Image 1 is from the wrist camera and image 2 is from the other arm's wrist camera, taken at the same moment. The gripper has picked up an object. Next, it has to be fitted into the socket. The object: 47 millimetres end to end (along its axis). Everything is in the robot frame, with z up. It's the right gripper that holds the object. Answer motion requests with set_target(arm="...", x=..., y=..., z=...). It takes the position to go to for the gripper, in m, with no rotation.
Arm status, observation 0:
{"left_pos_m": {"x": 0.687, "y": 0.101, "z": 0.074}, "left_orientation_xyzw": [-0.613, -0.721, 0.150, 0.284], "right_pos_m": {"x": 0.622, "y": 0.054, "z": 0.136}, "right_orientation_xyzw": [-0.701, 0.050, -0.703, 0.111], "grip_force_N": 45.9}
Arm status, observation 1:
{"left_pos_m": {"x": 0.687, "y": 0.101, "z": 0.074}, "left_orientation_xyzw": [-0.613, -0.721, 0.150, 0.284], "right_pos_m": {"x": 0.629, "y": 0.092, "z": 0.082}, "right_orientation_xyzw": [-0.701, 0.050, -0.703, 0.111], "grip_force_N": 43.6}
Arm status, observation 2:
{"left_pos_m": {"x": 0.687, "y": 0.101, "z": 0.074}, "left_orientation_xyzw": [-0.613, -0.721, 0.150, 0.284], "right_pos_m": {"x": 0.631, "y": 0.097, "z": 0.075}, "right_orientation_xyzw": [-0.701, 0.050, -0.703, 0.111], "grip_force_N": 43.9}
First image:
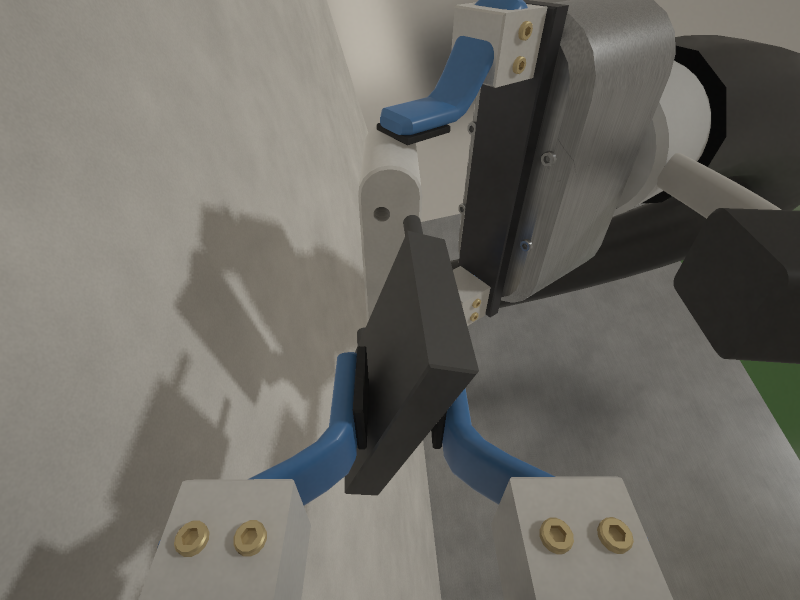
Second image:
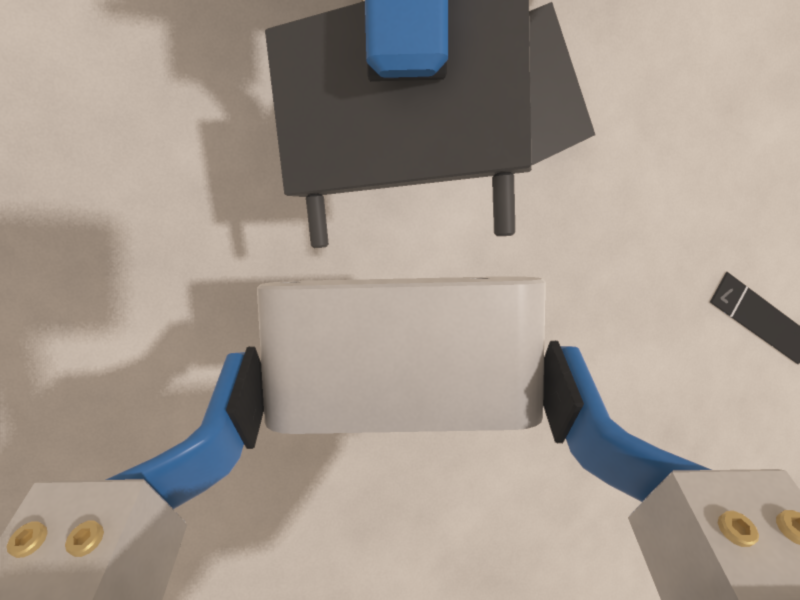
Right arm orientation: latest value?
[-0.701, 0.050, -0.703, 0.111]

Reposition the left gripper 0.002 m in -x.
set_target(arm="left", x=0.685, y=0.101, z=0.074)

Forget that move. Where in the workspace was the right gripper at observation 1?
{"x": 0.629, "y": 0.092, "z": 0.082}

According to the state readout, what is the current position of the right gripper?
{"x": 0.631, "y": 0.097, "z": 0.075}
